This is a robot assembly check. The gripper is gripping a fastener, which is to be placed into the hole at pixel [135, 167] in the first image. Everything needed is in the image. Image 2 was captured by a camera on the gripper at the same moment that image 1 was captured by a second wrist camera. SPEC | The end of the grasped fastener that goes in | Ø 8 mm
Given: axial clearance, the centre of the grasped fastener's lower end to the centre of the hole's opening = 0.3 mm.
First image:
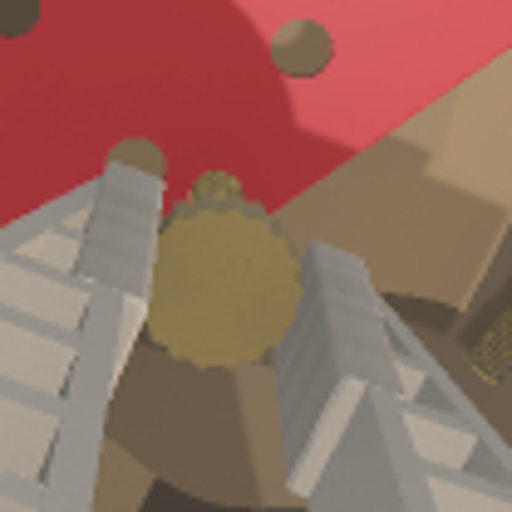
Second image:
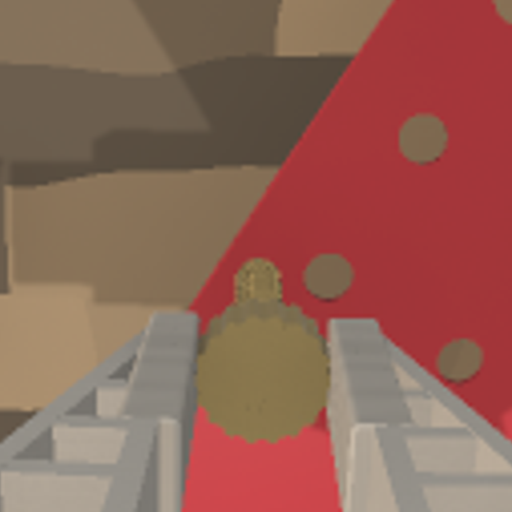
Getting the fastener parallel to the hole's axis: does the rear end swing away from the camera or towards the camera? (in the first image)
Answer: Away

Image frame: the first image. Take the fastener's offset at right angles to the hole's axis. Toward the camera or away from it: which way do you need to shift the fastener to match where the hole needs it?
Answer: Toward

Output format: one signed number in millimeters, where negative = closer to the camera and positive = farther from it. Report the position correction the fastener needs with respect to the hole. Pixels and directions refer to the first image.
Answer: -3.0

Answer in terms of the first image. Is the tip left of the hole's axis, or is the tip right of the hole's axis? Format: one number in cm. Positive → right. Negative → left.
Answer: 1.22

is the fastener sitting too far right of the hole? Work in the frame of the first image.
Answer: yes

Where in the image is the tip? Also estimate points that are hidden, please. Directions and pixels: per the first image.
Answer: (216, 195)

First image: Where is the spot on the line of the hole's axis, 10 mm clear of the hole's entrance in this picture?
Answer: (131, 186)

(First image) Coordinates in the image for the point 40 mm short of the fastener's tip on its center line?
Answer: (217, 279)

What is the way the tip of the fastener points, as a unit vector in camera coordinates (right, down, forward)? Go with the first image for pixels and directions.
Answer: [-0.02, -0.24, 0.97]

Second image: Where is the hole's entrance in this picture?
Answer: (328, 277)

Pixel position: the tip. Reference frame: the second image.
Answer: (258, 278)

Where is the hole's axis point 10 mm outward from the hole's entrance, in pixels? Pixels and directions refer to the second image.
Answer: (332, 293)

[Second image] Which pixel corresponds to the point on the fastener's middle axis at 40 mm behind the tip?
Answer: (262, 369)

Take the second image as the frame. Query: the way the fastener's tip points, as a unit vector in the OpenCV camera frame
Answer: [-0.03, -0.34, 0.94]

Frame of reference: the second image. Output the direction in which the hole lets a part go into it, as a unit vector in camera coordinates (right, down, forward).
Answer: [-0.01, -0.29, 0.96]

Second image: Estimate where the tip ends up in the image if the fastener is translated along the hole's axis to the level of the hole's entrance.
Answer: (258, 278)

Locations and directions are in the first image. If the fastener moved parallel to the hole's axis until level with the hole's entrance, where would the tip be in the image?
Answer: (216, 195)

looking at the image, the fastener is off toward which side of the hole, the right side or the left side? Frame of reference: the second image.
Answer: the left side
